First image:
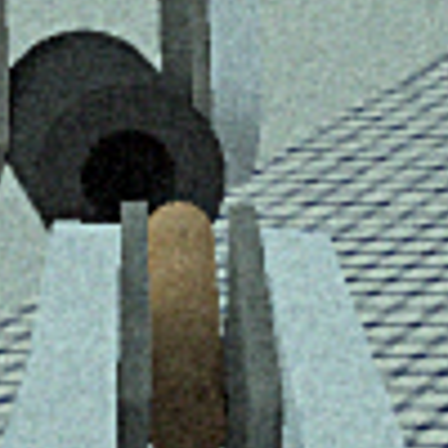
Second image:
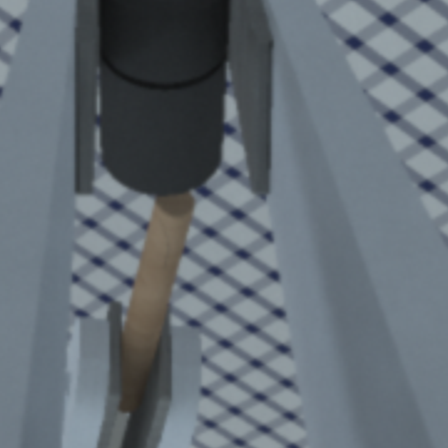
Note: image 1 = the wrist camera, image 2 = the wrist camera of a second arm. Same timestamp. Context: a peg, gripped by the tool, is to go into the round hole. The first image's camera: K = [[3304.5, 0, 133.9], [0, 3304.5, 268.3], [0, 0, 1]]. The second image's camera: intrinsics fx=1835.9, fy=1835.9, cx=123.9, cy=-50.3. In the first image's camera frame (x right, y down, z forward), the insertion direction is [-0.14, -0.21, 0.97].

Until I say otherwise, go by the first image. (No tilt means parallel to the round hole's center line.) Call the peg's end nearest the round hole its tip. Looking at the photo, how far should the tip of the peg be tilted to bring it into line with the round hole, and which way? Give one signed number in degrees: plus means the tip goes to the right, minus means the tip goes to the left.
-8°

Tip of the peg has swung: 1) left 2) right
2

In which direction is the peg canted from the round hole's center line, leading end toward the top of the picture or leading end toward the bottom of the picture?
up

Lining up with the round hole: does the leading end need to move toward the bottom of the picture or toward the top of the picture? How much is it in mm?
up, 1.7 mm

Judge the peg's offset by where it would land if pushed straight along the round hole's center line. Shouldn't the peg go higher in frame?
Yes

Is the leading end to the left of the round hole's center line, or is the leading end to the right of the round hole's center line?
right

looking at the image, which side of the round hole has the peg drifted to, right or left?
right

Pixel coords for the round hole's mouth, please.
(130, 178)

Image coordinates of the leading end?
(178, 235)

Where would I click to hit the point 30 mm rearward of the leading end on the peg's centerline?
(185, 385)

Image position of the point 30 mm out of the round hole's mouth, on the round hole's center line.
(211, 284)

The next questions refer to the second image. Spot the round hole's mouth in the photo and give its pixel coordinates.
(161, 149)

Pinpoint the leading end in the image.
(175, 200)

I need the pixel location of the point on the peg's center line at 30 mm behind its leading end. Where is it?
(132, 366)

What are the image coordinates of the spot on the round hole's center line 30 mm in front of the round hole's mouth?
(157, 341)

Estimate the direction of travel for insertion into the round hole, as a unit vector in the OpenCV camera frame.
[0.00, -0.75, -0.66]

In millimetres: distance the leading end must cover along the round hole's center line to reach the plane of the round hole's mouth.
9.2 mm

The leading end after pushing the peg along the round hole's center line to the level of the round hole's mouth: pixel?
(177, 137)

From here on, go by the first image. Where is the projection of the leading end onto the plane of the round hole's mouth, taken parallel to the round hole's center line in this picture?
(155, 205)

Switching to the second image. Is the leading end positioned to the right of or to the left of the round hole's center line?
right

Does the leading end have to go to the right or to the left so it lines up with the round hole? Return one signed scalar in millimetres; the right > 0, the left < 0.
-1.5
